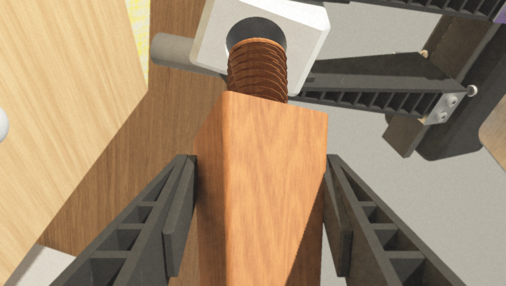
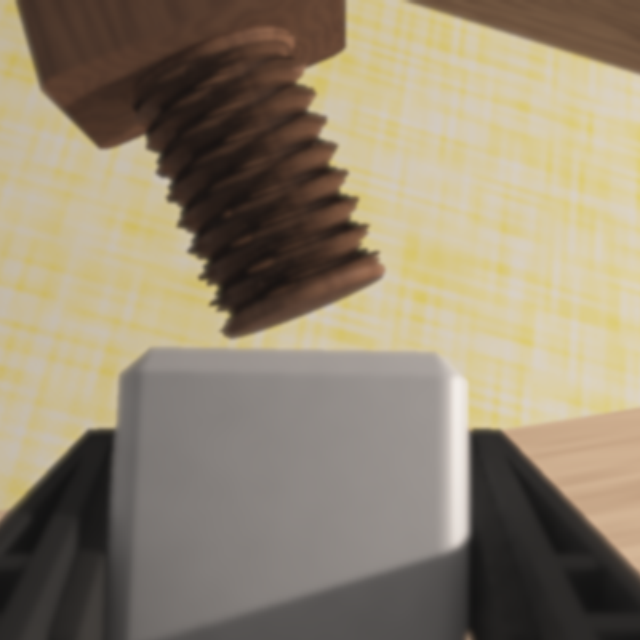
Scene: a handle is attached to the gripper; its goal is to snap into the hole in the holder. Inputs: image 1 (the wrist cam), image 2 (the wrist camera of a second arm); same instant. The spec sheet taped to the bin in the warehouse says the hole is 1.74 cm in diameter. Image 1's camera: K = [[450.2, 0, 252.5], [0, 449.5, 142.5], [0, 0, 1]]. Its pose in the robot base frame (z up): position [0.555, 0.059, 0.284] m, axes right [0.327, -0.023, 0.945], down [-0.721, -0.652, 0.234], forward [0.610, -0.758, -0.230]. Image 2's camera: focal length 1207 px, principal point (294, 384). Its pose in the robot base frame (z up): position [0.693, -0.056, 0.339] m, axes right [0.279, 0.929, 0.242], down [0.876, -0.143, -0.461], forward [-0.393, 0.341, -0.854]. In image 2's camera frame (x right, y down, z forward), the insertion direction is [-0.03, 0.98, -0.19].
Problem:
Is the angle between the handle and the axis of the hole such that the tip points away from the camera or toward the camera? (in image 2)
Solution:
Away
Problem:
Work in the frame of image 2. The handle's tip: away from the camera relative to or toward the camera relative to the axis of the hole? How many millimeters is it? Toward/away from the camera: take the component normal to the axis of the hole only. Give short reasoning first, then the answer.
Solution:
Image 2: tip at (306, 307), hole at (298, 388)
Image 1: tip at (257, 56), hole at (256, 46)
Let g be the gap along the axis, d the offset away from image 2's camera, and s the offset to the right in image 2
s ≈ 0.5 mm
In image 2 it looks 7.1 mm out along the axis: 0.98 g - 0.18 d = 7.1
In image 1 it looks 0.5 mm across the axis (right is positive): -0.97 d + 0.26 s = 0.5
Solving: g = 7.2 mm, d = -0.4 mm
So: Toward, 0.4 mm
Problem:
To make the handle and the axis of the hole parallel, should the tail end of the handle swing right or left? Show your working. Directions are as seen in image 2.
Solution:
Tip at (306, 307)
20 mm back along its center line: (221, 97)
If it were straight, that would be at (311, 94)
The difference has a component of 88.8 px left
At about 11.17 px/mm, that's 88.8 / 11.17 = 7.9 mm
Its tail end leans asin(7.9 / 20) = 23° that way, so its tip points right
So: Right
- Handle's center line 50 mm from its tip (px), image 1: (257, 238)
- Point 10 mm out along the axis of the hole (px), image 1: (255, 62)
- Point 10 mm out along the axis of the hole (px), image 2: (301, 277)
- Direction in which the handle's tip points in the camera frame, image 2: [0.37, 0.93, -0.03]
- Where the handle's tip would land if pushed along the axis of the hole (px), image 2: (304, 387)
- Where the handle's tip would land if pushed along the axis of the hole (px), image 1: (257, 45)
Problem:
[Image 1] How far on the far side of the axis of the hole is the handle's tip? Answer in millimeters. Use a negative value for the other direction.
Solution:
-0.4
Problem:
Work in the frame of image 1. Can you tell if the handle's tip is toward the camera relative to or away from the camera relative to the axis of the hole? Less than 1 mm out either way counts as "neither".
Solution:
neither
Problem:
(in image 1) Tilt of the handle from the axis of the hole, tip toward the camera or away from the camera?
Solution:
Toward
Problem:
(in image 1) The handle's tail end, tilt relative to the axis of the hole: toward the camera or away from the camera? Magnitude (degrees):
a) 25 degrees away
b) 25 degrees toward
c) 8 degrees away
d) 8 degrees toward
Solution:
a
